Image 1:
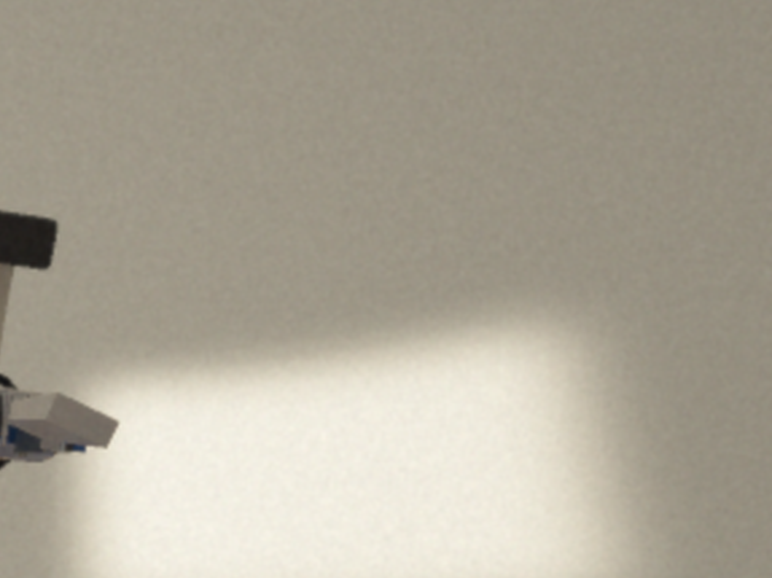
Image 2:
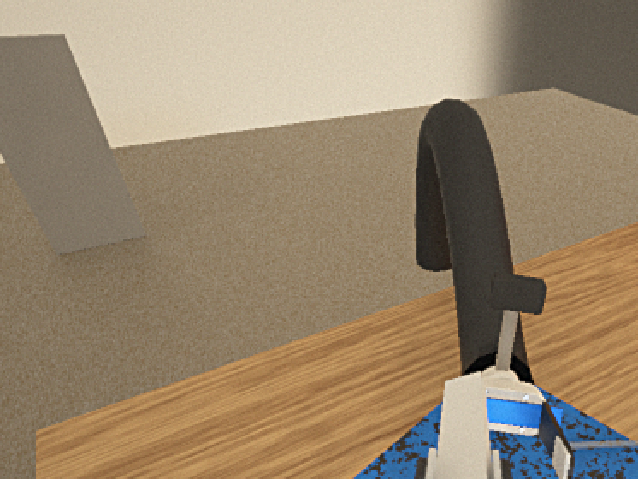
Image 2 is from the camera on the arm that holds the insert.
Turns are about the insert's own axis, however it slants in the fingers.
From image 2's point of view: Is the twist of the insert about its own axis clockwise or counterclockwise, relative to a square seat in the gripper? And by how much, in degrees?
18 degrees counterclockwise
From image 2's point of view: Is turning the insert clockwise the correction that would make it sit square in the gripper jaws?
Yes
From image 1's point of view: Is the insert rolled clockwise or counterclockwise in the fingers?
Clockwise
